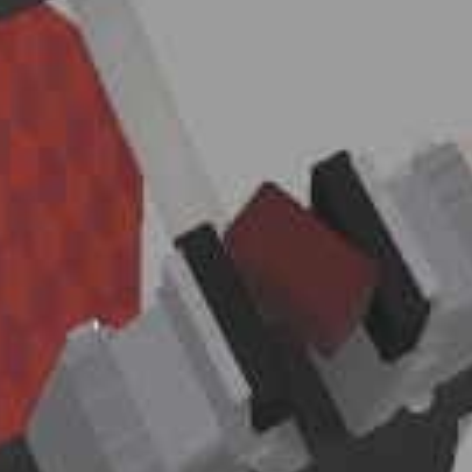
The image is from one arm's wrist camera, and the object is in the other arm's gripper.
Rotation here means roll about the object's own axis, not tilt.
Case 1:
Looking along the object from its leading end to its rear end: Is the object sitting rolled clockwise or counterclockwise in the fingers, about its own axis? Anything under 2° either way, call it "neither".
Counterclockwise
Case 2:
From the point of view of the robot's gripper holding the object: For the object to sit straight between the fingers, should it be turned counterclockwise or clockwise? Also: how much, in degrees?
24° counterclockwise
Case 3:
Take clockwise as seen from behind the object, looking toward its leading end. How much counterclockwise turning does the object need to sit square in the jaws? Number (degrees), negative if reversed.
24
